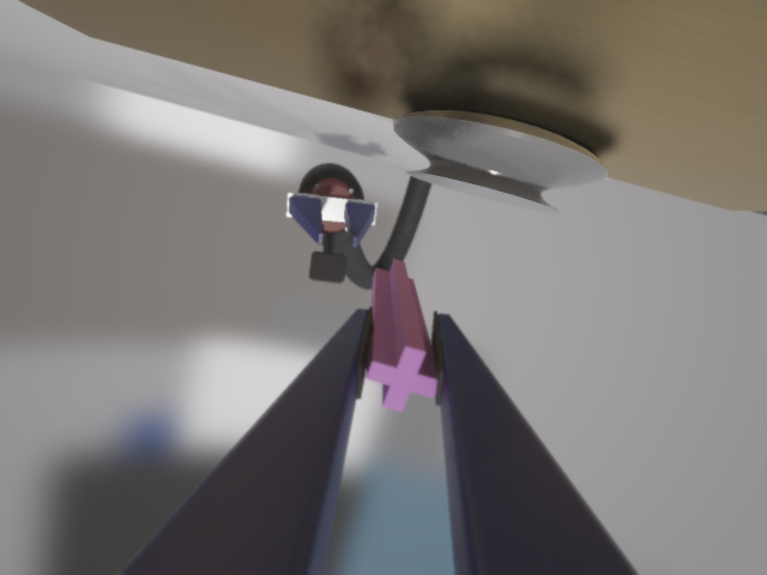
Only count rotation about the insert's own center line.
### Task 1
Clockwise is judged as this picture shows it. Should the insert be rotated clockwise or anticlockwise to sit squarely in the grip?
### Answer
anticlockwise
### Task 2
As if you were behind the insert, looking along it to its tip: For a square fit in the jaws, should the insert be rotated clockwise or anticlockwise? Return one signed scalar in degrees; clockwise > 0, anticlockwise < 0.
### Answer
-16
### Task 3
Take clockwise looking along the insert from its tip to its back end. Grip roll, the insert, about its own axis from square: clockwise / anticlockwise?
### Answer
anticlockwise
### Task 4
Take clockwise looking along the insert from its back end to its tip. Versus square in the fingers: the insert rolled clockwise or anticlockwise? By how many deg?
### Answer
clockwise, 16 degrees
